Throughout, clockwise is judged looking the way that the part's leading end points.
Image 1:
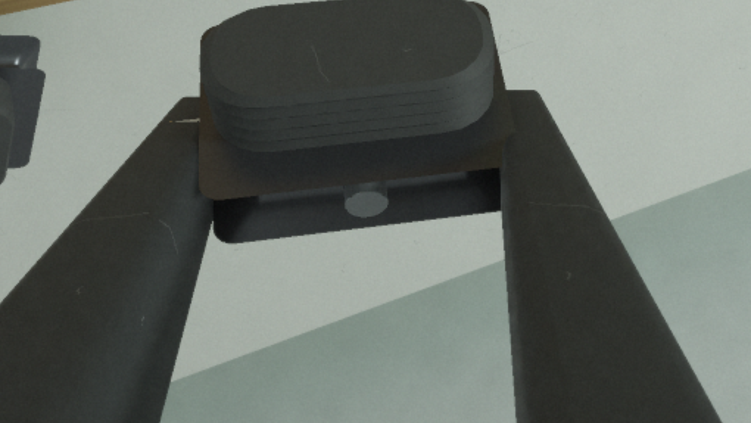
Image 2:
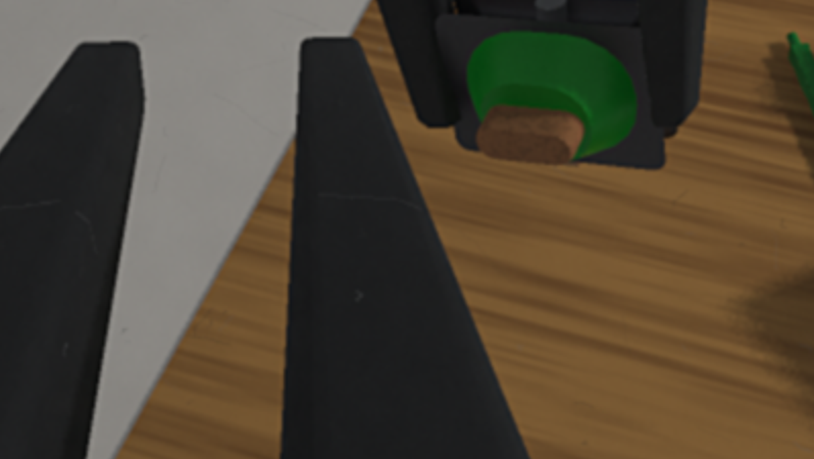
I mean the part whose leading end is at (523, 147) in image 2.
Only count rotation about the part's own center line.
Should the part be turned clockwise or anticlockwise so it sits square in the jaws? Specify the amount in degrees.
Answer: clockwise, 7 deg
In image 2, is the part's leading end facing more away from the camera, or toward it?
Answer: toward
